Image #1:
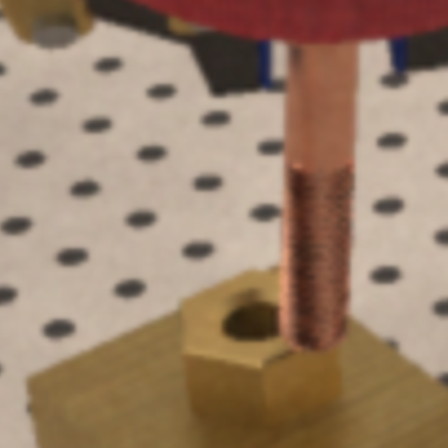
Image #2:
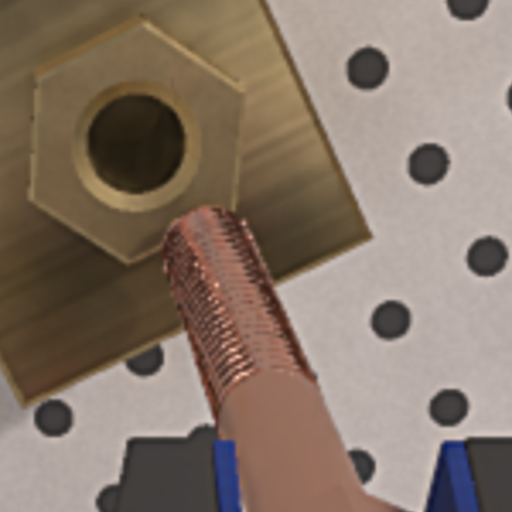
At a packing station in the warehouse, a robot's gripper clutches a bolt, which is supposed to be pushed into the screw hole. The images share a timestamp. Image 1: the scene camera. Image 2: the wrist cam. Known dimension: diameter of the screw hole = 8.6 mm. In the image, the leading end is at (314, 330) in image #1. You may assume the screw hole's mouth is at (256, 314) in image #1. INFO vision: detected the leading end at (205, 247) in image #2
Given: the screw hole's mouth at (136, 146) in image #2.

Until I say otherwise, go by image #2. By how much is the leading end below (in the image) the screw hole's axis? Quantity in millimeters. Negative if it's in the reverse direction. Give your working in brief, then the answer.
Leading end at (205, 247), screw hole at (136, 146)
Gap along the axis ≈ 2.3 mm
Pushed straight in, it lands at (203, 242)
Its miss has a component of 95.7 px toward the bottom of the picture
Scale that way ≈ 11.64 px/mm
Offset = 95.7 / 11.64 = 8.2 mm
=> 8.2

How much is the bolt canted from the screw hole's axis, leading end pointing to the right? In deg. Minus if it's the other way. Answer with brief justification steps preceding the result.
Leading end at (205, 247)
30 mm back along its center line: (273, 421)
If it were straight, that would be at (242, 330)
The difference has a component of 35.7 px to the right
At about 14.34 px/mm, that's 35.7 / 14.34 = 2.5 mm
Its back end leans asin(2.5 / 30) = 5° that way, so its leading end points to the left
=> -5

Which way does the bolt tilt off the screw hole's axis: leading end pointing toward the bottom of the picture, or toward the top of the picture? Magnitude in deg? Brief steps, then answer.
Leading end at (205, 247)
30 mm back along its center line: (273, 421)
If it were straight, that would be at (242, 330)
The difference has a component of 94.3 px toward the bottom of the picture
At about 13.86 px/mm, that's 94.3 / 13.86 = 6.8 mm
Its back end leans asin(6.8 / 30) = 13° that way, so its leading end points toward the top of the picture
=> 13 degrees up

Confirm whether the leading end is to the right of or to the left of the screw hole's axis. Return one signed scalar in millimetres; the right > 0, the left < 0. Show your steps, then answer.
Leading end at (205, 247), screw hole at (136, 146)
Gap along the axis ≈ 2.3 mm
Pushed straight in, it lands at (203, 242)
Its miss has a component of 69.0 px to the right
Scale that way ≈ 11.65 px/mm
Offset = 69.0 / 11.65 = 5.9 mm
=> 5.9
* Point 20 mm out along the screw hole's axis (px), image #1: (238, 171)
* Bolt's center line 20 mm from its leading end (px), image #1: (317, 209)
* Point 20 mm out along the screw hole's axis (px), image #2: (149, 182)
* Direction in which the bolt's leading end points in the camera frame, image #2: [-0.07, -0.52, 0.85]
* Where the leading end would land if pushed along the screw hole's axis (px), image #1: (315, 346)

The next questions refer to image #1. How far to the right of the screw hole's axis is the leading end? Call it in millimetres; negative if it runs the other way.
6.3

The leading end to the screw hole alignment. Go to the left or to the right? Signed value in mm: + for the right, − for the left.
-6.3

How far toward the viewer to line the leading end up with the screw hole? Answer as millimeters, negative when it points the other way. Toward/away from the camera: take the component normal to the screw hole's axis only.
-7.9

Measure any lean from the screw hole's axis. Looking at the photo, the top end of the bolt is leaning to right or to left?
right

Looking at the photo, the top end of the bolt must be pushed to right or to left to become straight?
left
